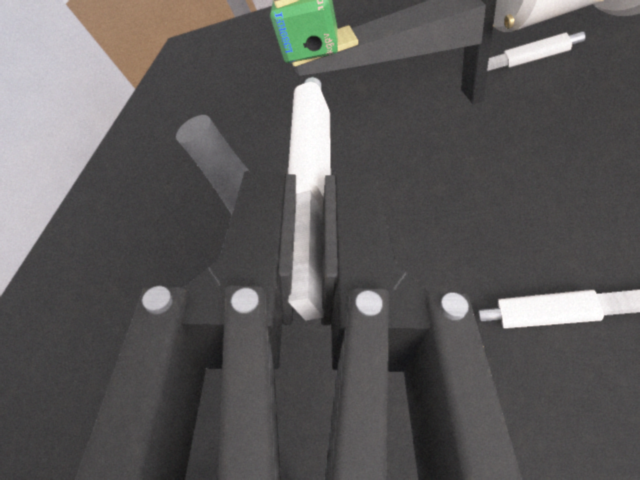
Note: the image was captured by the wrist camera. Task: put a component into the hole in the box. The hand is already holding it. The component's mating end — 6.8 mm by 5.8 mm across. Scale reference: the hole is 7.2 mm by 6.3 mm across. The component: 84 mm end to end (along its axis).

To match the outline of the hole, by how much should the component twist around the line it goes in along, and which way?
Clockwise, 8°.

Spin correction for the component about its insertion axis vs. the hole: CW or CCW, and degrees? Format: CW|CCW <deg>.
CW 8

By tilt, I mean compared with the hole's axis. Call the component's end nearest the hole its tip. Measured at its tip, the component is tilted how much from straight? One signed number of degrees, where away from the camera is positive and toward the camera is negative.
+2°

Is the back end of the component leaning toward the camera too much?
Yes
